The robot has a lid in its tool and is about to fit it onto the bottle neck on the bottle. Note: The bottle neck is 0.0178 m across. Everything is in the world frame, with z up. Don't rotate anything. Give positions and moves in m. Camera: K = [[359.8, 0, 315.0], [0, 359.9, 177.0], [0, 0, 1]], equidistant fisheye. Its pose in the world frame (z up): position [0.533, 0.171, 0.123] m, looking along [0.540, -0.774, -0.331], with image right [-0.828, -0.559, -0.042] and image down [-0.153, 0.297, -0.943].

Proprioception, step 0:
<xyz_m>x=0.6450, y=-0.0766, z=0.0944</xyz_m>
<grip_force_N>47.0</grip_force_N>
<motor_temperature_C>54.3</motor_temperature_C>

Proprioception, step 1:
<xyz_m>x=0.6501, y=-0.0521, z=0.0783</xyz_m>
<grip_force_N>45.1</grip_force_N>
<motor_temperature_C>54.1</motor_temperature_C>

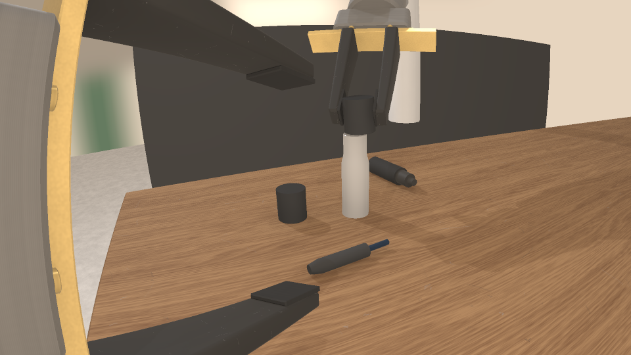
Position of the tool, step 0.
x=0.6450, y=-0.0766, z=0.0944
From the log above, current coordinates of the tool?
x=0.6501, y=-0.0521, z=0.0783
